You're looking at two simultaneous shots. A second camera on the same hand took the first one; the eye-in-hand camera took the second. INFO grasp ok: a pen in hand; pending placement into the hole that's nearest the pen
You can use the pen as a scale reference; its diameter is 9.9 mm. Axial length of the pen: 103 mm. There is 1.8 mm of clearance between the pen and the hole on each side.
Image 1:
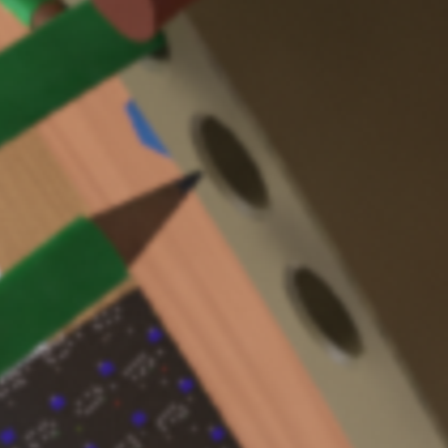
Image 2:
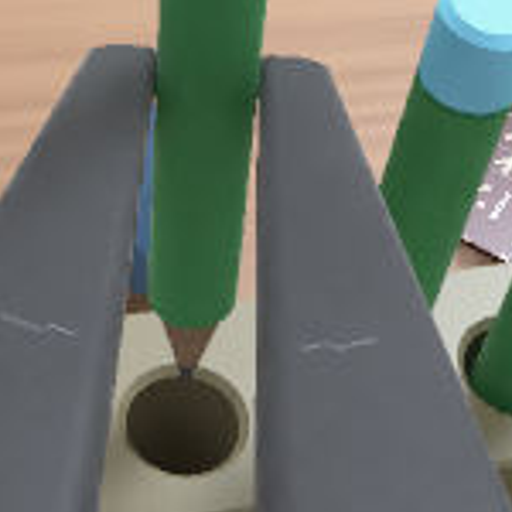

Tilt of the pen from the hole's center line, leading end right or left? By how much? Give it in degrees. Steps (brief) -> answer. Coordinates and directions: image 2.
Leading end at (186, 377)
50 mm back along its center line: (208, 70)
If it were straight, that would be at (247, 84)
The difference has a component of 41.5 px left
At about 10.47 px/mm, that's 41.5 / 10.47 = 4.0 mm
Its tail end leans asin(4.0 / 50) = 5° that way, so its leading end points right
Answer: Right, 5°

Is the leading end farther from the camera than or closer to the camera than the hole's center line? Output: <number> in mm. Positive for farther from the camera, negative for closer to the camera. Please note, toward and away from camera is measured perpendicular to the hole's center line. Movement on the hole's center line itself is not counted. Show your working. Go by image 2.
Image 2: leading end at (186, 377), hole at (183, 419)
Image 1: leading end at (201, 172), hole at (229, 167)
Let g be the gap along the axis, d the offset away from image 2's camera, and s the offset to the right in image 2
s ≈ -0.8 mm
In image 2 it looks 4.8 mm out along the axis: 0.54 g + 0.84 d = 4.8
In image 1 it looks 3.3 mm out along the axis: 0.93 g + 0.33 d - 0.17 s = 3.3
Solving: g = 1.8 mm, d = 4.6 mm
Answer: 4.6
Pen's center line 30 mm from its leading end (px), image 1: (12, 317)
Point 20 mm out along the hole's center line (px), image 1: (98, 254)
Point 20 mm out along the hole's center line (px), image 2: (205, 319)
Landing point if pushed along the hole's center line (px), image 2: (184, 385)
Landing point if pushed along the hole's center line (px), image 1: (211, 165)

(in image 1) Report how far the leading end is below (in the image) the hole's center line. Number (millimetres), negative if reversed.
-1.4

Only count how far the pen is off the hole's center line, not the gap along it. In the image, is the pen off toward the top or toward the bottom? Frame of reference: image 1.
Top

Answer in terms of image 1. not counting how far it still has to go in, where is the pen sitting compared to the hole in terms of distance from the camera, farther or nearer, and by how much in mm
farther, 4.5 mm

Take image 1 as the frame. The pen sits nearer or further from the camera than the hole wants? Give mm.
Further, 4.5 mm.
